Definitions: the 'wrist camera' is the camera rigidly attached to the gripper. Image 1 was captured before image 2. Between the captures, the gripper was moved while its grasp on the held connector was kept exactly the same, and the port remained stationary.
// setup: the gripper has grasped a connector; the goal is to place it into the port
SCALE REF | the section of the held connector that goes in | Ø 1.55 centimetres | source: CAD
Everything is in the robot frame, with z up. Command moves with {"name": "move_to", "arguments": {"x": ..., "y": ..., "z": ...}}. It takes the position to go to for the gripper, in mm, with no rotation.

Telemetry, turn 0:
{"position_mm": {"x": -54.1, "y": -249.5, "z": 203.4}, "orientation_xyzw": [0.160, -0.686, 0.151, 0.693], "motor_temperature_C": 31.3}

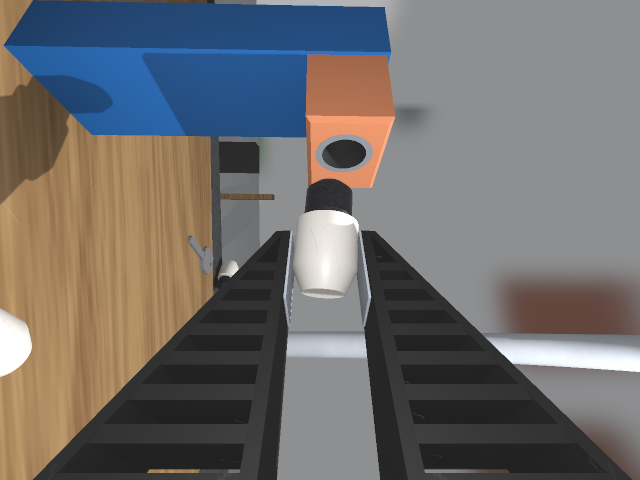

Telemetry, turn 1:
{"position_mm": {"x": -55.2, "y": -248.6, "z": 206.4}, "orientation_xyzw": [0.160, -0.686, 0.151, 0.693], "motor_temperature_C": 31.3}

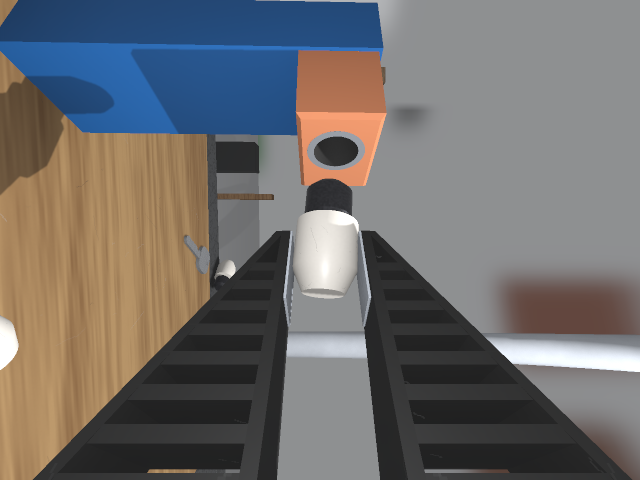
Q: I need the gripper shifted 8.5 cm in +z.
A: {"name": "move_to", "arguments": {"x": -55.2, "y": -248.6, "z": 291.4}}
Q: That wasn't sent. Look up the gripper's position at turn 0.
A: {"x": -54.1, "y": -249.5, "z": 203.4}
